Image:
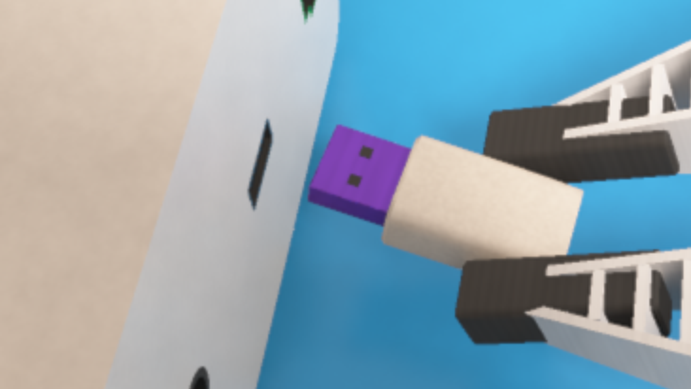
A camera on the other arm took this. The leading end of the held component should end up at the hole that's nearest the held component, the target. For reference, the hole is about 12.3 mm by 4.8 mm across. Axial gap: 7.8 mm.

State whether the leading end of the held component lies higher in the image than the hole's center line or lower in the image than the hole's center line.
higher
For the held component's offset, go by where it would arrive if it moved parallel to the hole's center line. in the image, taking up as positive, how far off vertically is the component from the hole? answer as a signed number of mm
+1.0 mm
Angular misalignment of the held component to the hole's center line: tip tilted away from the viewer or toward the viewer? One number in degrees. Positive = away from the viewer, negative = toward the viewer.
-4
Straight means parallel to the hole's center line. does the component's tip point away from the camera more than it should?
no
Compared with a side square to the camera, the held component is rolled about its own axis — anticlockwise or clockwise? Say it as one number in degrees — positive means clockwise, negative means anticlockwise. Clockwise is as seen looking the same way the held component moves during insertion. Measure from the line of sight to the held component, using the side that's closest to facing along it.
32
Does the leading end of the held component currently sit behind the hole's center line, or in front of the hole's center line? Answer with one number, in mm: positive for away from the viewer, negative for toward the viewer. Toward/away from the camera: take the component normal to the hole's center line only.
4.7
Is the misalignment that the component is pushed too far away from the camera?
Yes
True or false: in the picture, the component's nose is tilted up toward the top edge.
True
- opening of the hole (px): [260, 163]
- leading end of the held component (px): [322, 162]
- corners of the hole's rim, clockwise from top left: [267, 119], [272, 138], [254, 208], [248, 190]
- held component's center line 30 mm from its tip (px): [514, 226]
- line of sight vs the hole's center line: 75°
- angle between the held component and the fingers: 30°
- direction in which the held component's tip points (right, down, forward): [-0.95, -0.32, -0.05]
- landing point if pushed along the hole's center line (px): [269, 157]
